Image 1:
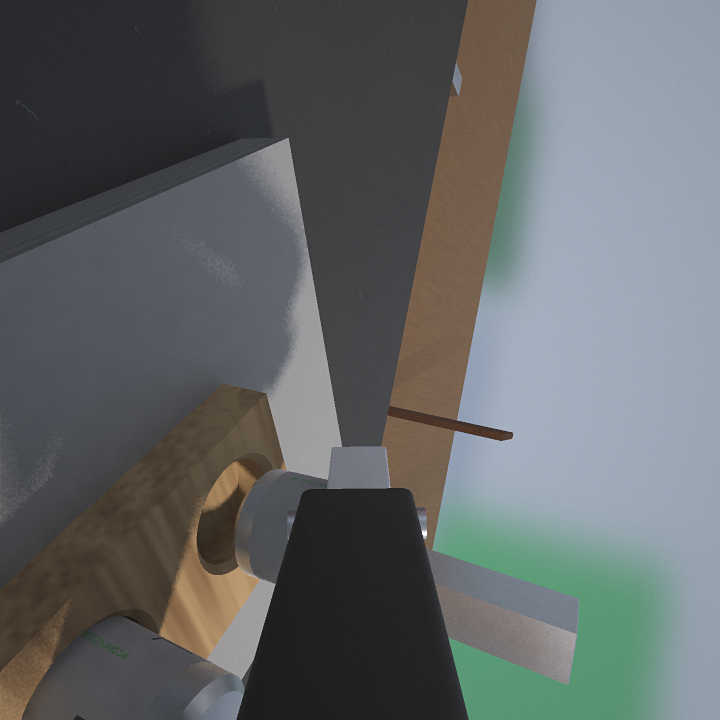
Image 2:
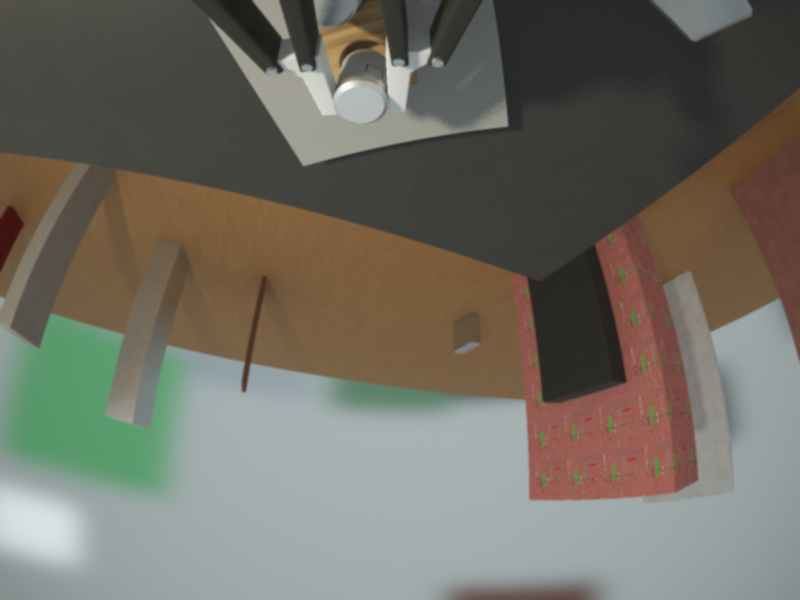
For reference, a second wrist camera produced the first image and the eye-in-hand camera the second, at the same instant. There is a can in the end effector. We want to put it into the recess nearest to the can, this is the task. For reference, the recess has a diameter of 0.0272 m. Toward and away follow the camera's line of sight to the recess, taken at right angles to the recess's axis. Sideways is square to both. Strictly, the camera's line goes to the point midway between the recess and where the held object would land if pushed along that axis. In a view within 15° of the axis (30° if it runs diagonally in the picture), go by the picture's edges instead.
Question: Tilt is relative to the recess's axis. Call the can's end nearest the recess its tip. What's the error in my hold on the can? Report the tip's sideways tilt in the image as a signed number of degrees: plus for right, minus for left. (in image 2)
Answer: -2°

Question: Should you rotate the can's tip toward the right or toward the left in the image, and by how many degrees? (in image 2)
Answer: Toward the right, 2°

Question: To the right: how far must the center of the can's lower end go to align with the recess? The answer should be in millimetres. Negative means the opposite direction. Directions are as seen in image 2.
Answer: -0.1

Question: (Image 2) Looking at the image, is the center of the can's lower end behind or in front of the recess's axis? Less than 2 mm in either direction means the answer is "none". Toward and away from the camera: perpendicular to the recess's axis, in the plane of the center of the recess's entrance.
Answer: none

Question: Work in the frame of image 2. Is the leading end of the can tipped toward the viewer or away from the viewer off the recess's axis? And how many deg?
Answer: 3° toward

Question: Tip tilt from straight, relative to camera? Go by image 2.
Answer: 3° toward the camera.
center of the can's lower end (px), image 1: (259, 519)
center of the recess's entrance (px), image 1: (240, 512)
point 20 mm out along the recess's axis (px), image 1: (306, 536)
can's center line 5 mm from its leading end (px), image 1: (276, 523)
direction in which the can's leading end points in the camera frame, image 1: [-0.92, -0.12, 0.37]
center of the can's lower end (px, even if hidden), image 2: (365, 67)
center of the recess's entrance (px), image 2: (367, 63)
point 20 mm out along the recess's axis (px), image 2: (363, 78)
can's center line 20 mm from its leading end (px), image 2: (363, 85)
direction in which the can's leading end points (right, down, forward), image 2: [0.00, -0.92, 0.39]
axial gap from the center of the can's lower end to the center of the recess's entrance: 6.0 mm
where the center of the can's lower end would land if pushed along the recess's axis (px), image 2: (367, 63)
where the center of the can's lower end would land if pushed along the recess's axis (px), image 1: (240, 512)
